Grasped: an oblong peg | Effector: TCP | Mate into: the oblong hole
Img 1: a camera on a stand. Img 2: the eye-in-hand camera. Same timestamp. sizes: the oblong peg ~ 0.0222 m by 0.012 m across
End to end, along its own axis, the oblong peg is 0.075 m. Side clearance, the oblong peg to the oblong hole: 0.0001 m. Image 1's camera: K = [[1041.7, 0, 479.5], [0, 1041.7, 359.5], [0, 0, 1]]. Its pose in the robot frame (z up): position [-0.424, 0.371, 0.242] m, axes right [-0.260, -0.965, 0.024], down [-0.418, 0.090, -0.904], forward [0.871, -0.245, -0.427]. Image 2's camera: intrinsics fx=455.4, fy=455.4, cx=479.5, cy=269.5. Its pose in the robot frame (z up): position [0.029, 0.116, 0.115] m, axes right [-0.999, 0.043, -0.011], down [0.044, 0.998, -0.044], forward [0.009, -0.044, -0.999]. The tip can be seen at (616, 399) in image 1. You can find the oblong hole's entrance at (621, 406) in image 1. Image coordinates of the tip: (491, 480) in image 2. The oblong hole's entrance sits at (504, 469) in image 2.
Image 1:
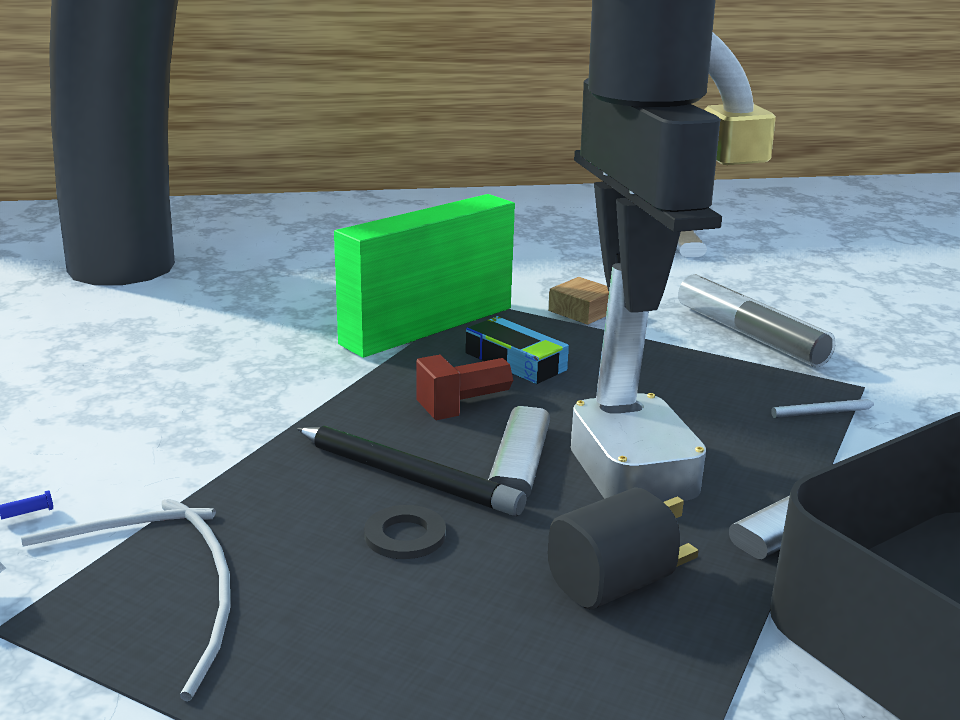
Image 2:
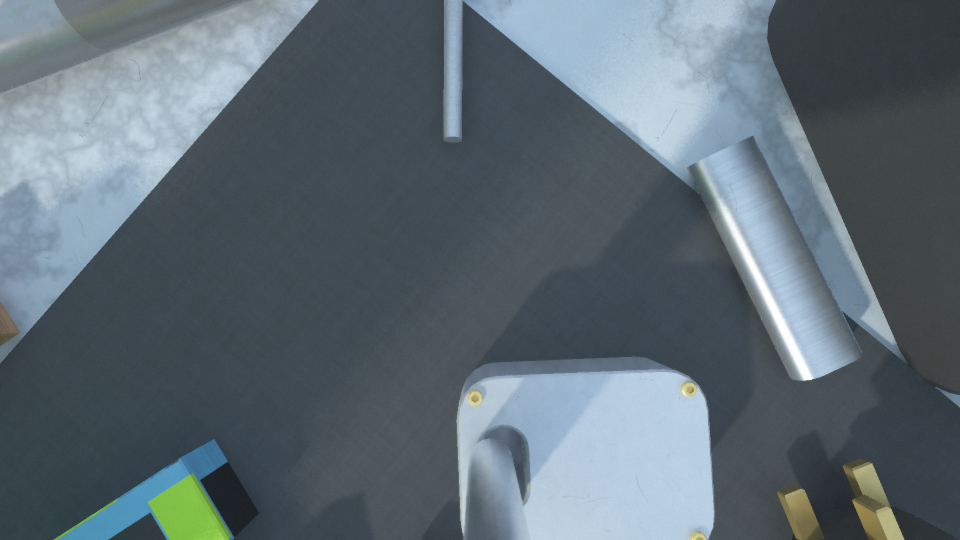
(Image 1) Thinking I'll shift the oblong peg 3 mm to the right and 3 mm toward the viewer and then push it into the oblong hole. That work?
Not yet. Swing the oblong peg's rear end 2° to the left, pivoting on its tip. Then make that move, and slide it straight in.
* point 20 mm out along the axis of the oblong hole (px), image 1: (625, 372)
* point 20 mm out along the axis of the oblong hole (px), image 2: (508, 503)
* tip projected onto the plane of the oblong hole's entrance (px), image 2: (491, 477)
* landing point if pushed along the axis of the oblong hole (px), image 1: (615, 403)
